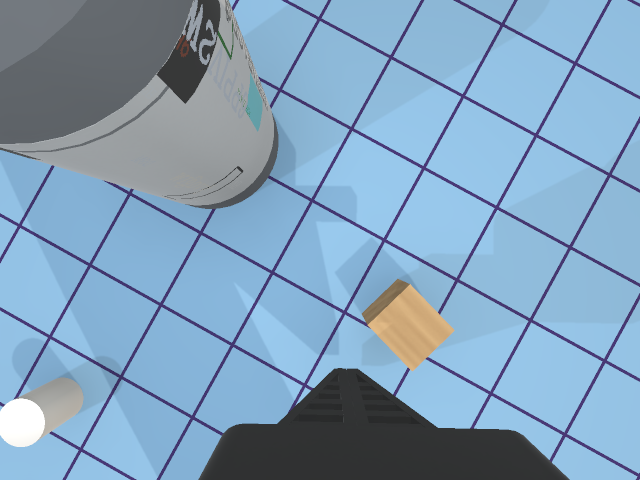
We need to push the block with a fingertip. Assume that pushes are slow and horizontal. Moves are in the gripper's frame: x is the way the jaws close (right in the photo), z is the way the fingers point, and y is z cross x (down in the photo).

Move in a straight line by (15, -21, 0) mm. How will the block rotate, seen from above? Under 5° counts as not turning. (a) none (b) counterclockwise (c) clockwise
c
